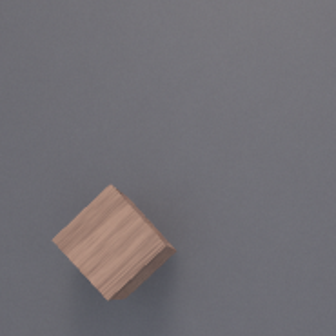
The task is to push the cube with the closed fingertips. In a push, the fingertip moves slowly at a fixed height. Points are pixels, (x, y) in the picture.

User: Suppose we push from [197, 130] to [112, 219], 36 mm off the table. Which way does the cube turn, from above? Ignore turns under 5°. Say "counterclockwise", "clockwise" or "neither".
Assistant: counterclockwise
